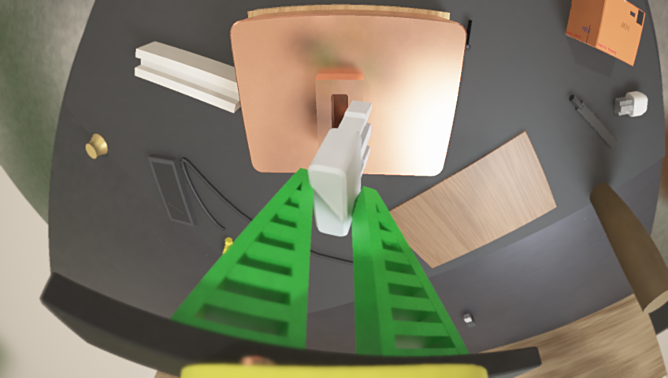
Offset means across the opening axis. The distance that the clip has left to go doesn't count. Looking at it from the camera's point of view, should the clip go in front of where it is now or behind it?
behind

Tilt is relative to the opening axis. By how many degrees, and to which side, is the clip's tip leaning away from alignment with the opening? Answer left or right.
14 degrees, right

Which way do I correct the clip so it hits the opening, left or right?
left

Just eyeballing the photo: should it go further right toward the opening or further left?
It should go further left.

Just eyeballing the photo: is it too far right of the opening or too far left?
It's too far right.

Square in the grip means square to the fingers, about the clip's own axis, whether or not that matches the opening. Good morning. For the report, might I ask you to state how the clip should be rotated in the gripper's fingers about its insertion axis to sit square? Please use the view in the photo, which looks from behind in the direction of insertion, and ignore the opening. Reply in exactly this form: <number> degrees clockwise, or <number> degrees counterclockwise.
25 degrees clockwise

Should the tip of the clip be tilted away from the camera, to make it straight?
Yes

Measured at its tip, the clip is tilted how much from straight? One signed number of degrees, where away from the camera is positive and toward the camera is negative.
-8°
